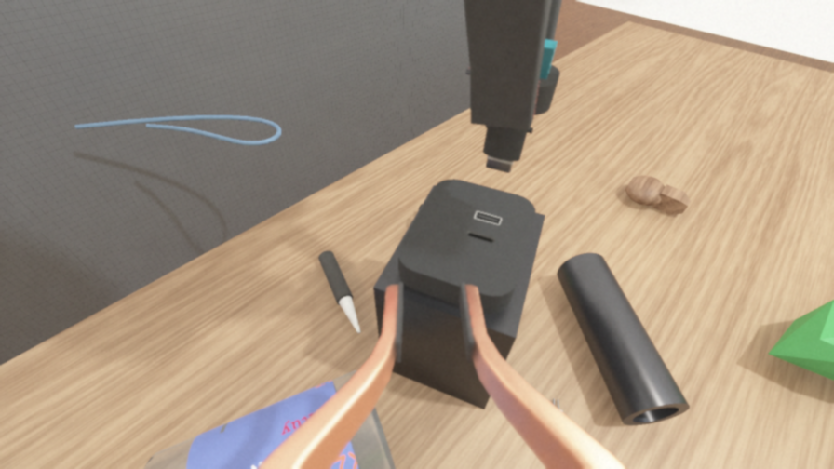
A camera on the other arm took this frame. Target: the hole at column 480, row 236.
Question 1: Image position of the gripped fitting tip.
x=498, y=169

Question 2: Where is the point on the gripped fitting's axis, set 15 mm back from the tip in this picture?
x=504, y=141

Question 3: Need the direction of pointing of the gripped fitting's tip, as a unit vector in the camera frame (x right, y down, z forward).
[-0.02, 0.69, 0.73]

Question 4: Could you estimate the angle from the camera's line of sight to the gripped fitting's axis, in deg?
54.7°

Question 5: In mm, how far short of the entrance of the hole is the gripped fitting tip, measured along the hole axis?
24.9 mm

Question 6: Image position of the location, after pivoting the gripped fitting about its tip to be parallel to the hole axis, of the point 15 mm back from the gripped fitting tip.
x=504, y=141

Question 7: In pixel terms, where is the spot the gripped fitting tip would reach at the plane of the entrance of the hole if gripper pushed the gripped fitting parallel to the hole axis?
x=489, y=208

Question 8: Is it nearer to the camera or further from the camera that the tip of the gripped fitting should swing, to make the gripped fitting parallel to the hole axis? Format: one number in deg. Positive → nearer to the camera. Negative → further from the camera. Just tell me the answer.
0.0

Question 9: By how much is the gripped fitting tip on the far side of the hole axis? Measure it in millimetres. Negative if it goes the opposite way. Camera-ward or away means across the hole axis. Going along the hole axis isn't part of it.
+21.0

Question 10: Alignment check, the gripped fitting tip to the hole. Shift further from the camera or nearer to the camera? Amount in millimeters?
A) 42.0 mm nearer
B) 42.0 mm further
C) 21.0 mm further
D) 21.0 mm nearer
D

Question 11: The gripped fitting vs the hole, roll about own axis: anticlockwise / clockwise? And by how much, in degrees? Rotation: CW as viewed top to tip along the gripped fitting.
0.0°

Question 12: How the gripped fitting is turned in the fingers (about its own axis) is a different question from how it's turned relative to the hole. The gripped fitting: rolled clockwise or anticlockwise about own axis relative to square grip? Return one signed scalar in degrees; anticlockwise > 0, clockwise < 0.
0.0

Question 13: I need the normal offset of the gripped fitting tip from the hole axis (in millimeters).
21.0 mm
